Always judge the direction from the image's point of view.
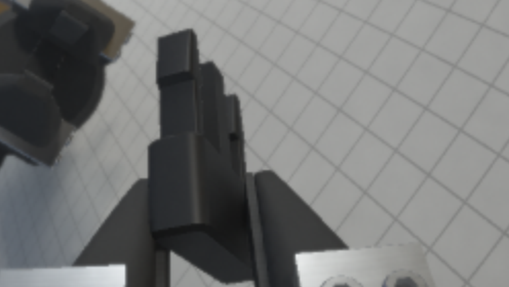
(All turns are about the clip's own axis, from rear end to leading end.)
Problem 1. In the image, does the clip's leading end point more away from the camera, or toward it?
Away
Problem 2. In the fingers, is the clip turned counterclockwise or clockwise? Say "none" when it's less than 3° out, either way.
Counterclockwise
